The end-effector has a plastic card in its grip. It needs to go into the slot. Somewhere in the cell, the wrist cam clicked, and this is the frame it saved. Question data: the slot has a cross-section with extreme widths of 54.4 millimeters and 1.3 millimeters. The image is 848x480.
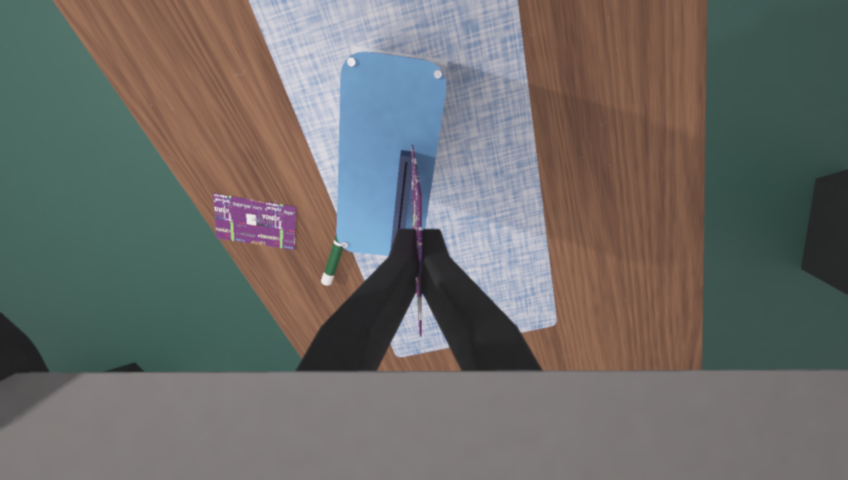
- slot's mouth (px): (401, 208)
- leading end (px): (412, 194)
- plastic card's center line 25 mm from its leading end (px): (414, 209)
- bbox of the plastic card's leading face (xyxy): [411, 147, 414, 236]
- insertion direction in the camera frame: [-0.01, -0.45, 0.89]
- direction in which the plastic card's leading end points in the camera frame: [-0.05, -0.41, 0.91]
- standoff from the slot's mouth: 1.3 mm
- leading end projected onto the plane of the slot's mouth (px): (412, 193)
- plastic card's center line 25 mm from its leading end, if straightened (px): (412, 211)
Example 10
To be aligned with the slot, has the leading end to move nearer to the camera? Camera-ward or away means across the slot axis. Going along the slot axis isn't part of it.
no
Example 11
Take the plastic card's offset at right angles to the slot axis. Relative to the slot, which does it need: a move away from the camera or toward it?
away
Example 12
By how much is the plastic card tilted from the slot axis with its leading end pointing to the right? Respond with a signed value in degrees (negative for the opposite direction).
-2.2
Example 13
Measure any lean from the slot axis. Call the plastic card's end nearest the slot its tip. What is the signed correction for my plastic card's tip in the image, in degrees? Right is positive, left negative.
2.2°
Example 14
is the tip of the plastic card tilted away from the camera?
yes
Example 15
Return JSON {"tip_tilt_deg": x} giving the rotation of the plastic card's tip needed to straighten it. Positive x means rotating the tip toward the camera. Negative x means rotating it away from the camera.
{"tip_tilt_deg": 2.7}
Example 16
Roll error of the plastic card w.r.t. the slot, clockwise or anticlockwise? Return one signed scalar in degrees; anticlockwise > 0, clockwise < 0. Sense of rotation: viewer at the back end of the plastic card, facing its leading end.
7.3
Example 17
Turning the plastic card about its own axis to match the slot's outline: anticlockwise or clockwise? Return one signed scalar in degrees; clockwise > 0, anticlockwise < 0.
7.3
